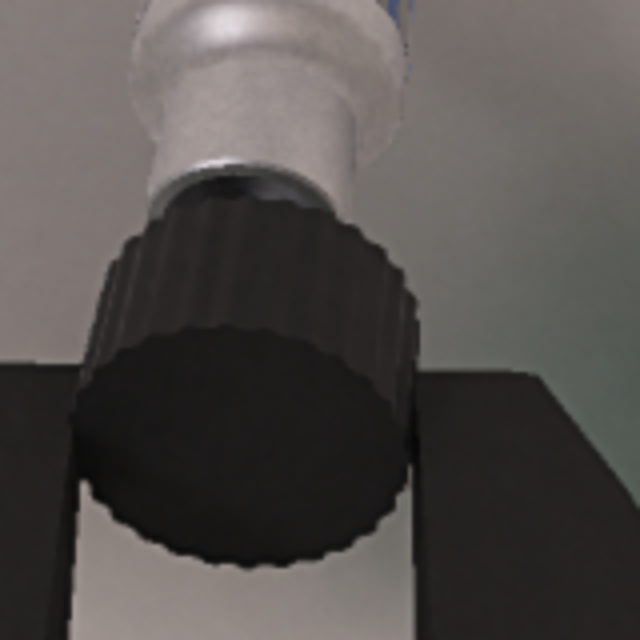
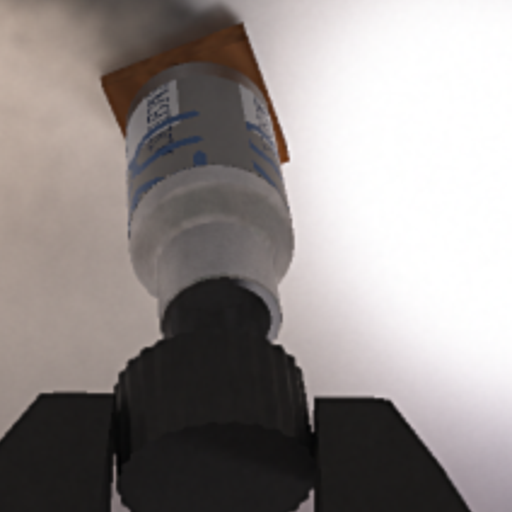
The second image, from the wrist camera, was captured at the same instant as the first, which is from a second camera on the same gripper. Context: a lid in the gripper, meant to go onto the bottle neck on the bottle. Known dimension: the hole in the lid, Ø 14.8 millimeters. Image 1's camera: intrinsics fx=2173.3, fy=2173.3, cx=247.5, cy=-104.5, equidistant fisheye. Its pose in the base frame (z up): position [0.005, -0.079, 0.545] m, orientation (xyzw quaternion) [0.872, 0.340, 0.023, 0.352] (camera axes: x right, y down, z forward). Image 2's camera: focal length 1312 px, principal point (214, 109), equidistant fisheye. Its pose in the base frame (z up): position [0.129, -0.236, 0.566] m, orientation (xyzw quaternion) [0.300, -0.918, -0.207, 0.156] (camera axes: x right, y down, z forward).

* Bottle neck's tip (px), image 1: (244, 234)
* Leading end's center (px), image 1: (259, 322)
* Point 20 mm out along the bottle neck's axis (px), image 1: (208, 472)
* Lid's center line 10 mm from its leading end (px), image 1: (241, 431)
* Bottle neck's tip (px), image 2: (221, 323)
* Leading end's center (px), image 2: (209, 392)
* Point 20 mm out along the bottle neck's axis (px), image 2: (235, 451)
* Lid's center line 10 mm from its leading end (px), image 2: (216, 468)
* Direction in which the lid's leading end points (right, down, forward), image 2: [-0.07, -0.62, 0.78]
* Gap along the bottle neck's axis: 9.1 mm
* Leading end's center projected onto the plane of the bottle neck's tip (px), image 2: (203, 336)
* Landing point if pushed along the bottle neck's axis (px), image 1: (273, 218)

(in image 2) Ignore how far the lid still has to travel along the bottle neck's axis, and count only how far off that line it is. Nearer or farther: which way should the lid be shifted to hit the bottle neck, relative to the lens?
Nearer

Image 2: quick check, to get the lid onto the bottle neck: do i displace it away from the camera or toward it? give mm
toward the camera, 1.6 mm

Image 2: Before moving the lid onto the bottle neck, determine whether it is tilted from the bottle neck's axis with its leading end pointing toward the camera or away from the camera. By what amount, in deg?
8° toward

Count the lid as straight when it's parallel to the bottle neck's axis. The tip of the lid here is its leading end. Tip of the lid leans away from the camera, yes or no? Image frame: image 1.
Yes

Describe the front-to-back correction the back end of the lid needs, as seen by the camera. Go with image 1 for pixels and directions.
Leaning away from the camera

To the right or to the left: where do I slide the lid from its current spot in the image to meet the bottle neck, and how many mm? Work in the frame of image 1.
To the left, 1.8 mm

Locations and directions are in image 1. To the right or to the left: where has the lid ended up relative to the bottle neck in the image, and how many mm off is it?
To the right, 1.8 mm
